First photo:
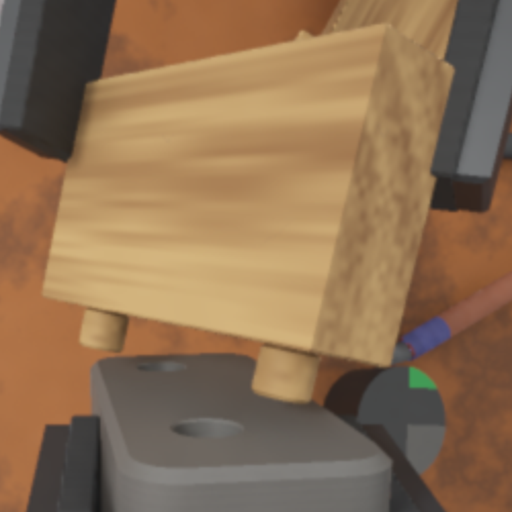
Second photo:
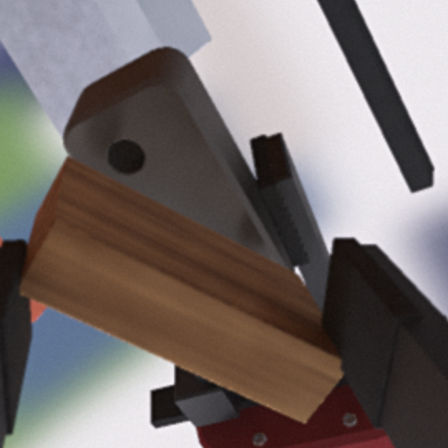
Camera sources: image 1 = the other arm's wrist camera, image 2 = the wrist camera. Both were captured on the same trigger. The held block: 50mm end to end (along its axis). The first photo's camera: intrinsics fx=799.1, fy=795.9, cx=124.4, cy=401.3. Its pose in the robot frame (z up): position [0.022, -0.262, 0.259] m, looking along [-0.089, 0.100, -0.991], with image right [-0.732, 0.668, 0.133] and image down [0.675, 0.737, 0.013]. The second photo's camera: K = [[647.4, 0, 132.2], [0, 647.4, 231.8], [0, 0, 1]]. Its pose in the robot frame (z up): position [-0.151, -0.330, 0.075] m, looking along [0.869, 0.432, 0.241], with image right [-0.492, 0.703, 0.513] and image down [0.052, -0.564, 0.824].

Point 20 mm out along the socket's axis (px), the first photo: (180, 276)
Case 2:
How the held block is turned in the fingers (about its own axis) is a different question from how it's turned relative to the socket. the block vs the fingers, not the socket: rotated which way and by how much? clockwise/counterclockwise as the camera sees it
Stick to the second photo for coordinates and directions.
clockwise, 29°
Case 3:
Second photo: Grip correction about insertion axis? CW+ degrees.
-29°
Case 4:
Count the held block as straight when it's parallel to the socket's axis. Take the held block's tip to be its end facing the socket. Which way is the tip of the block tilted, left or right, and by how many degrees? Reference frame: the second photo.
Left, 8 degrees
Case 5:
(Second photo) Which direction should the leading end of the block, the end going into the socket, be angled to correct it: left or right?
right
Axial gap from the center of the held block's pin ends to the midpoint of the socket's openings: 4 mm
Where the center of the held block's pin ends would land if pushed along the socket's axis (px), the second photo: (169, 225)
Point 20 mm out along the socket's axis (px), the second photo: (165, 268)
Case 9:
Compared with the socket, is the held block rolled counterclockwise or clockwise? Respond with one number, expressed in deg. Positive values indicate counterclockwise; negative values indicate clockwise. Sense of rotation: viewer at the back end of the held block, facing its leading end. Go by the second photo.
30
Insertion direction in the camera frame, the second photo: [0.11, -0.57, 0.82]
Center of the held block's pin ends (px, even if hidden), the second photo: (168, 233)
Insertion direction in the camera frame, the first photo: [0.02, 0.97, 0.23]
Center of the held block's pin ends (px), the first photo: (177, 370)
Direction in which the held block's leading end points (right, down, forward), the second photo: [-0.04, -0.39, 0.92]
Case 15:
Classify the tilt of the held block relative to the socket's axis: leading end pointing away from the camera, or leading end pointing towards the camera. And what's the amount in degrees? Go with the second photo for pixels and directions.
Away, 13 degrees
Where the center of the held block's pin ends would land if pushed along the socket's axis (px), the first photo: (177, 392)
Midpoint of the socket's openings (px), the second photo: (170, 224)
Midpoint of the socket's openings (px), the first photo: (180, 392)
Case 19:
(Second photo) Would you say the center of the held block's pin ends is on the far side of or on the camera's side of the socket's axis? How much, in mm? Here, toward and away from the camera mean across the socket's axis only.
0 mm
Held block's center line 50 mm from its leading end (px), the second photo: (189, 329)
